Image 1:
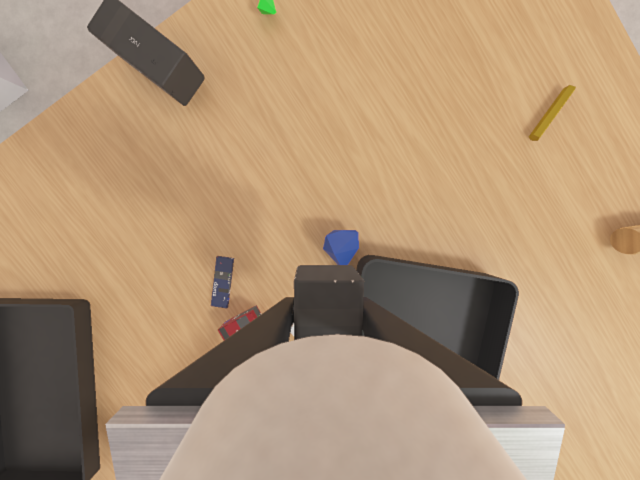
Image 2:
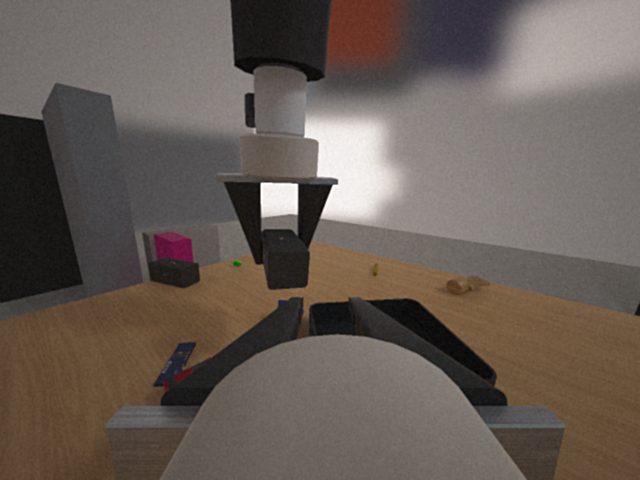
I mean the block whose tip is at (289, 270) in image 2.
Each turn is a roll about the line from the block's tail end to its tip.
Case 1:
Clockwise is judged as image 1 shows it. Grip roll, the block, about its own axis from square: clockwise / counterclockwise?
Counterclockwise
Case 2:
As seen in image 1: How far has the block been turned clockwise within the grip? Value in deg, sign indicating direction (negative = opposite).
-2
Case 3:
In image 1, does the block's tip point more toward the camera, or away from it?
Away
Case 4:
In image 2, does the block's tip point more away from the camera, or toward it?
Toward
